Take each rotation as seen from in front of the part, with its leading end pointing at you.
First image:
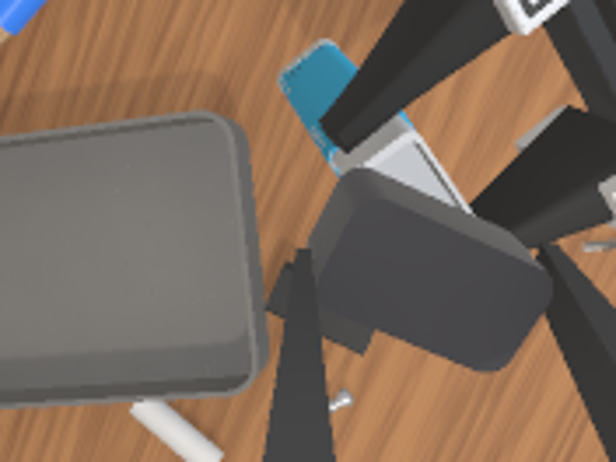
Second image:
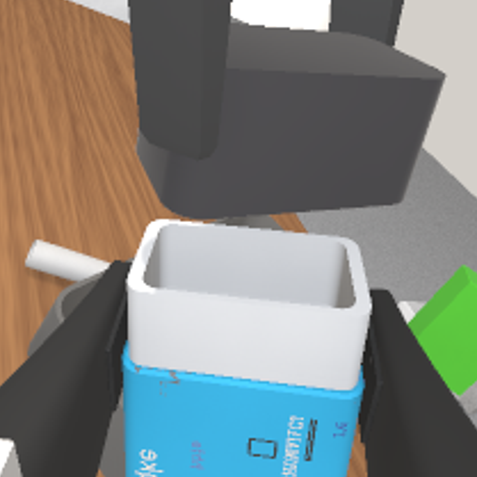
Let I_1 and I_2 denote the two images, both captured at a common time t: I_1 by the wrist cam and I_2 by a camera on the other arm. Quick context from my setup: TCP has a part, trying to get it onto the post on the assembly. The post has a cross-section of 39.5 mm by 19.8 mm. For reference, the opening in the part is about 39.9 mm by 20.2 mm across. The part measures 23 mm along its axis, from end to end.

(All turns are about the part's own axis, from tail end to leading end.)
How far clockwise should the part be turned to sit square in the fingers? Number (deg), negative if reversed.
26.4
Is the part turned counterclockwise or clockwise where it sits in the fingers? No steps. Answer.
Counterclockwise
